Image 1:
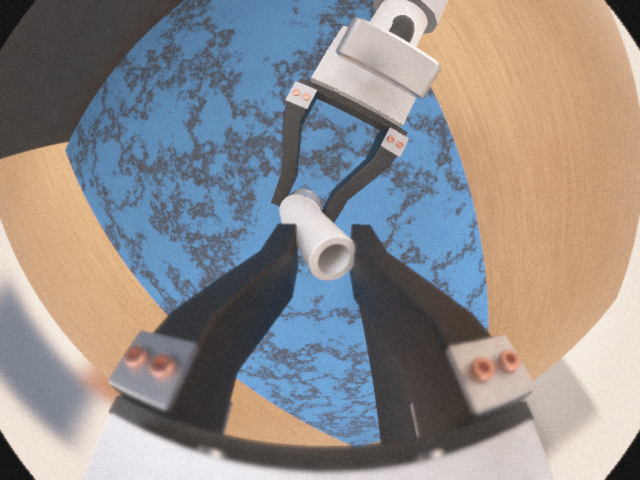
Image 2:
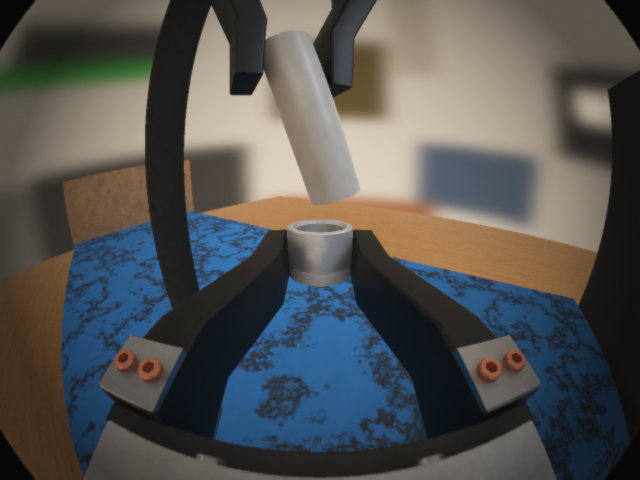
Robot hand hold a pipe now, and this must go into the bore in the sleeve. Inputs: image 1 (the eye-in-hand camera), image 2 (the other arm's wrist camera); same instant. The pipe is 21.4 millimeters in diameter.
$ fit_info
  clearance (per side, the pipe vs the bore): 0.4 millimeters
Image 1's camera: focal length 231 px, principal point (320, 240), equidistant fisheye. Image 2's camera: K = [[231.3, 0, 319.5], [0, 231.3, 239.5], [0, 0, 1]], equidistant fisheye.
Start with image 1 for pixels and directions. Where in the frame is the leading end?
(295, 209)
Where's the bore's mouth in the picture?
(300, 216)
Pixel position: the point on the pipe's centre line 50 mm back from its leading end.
(319, 241)
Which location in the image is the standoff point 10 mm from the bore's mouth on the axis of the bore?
(299, 221)
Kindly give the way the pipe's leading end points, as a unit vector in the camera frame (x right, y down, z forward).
[-0.33, -0.41, 0.85]
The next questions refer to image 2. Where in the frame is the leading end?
(335, 194)
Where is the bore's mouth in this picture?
(320, 225)
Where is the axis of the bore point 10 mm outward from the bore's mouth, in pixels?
(320, 204)
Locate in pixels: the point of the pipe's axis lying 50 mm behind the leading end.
(296, 79)
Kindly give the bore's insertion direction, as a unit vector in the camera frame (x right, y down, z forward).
[0.00, 0.96, 0.28]
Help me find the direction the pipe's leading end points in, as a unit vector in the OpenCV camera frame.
[0.31, 0.86, 0.42]
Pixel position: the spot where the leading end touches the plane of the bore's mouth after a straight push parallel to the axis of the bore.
(334, 230)
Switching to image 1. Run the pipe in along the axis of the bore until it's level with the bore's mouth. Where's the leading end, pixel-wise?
(297, 203)
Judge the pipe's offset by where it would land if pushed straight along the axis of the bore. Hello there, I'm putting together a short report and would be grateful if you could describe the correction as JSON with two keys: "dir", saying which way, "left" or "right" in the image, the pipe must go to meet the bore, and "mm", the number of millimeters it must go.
{"dir": "right", "mm": 5.2}
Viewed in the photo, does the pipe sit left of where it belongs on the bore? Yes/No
Yes
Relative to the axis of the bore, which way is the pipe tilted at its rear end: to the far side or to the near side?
Near side
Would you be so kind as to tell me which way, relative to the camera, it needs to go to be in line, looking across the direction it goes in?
Away from the camera
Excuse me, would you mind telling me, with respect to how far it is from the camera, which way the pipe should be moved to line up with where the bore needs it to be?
Farther from the camera
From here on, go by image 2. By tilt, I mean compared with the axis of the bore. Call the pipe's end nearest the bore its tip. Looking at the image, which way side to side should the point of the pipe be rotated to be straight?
Left
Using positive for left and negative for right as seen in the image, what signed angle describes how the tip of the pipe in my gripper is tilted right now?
-18°
